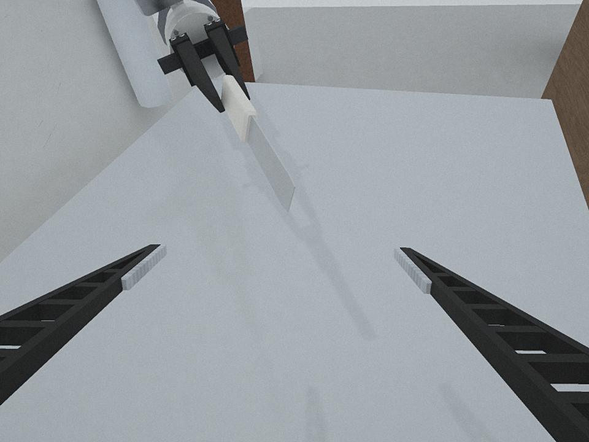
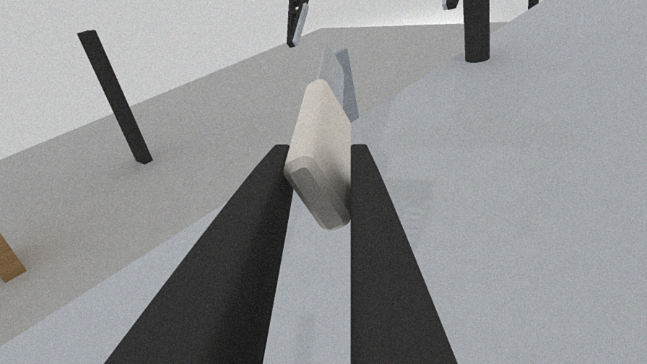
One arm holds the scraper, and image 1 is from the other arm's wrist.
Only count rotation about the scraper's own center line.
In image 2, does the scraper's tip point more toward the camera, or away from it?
away
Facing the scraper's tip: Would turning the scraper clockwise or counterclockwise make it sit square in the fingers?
counterclockwise
